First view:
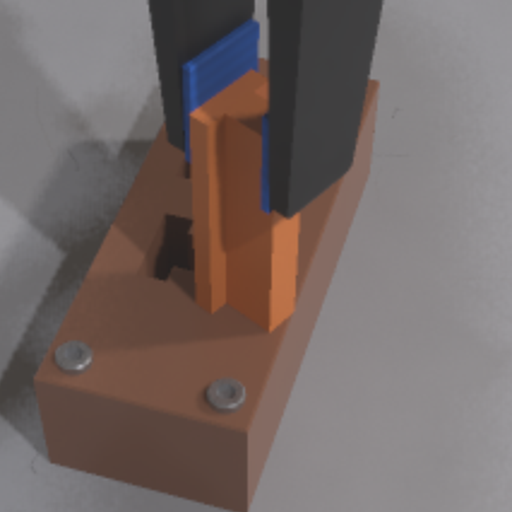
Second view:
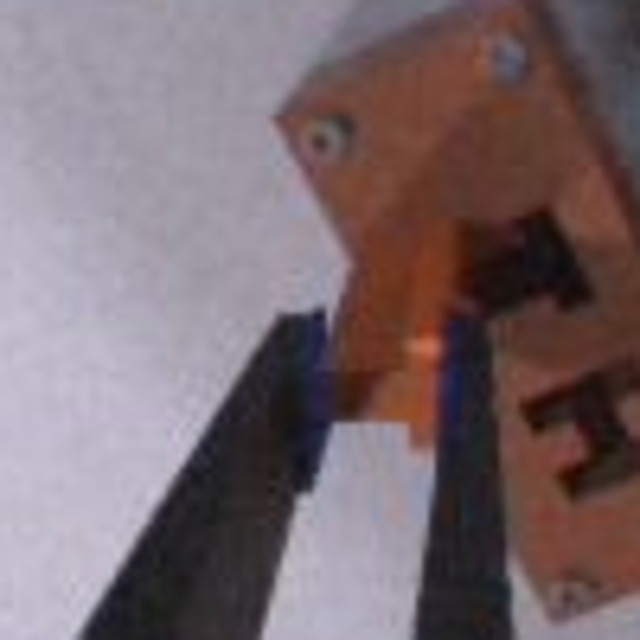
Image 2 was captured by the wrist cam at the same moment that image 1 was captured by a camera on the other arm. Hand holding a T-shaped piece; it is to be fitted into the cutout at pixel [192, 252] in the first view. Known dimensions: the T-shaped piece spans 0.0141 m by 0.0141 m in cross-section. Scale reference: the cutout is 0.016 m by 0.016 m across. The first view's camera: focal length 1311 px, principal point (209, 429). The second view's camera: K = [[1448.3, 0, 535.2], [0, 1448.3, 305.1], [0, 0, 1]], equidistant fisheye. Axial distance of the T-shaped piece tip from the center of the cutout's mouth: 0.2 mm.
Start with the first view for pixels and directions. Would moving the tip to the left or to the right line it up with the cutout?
left

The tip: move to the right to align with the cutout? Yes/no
no

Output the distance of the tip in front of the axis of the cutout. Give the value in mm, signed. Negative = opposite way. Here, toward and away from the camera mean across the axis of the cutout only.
12.1

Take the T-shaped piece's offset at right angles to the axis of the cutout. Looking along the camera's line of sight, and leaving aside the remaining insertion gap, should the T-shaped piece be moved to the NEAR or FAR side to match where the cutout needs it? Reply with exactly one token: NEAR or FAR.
FAR

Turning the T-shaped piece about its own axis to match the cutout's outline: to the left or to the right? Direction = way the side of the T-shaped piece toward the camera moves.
right
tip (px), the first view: (252, 301)
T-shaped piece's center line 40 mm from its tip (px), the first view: (254, 126)
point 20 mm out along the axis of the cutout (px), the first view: (189, 170)
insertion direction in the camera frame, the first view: [0.02, 0.59, 0.81]
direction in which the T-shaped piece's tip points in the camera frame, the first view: [0.02, 0.59, 0.81]
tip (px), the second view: (408, 265)
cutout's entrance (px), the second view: (522, 274)
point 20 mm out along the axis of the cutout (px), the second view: (520, 329)
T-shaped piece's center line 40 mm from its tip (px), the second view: (380, 385)
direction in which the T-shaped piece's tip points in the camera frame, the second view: [0.00, -0.38, 0.93]
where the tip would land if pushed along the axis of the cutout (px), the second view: (408, 264)
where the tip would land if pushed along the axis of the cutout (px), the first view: (252, 302)
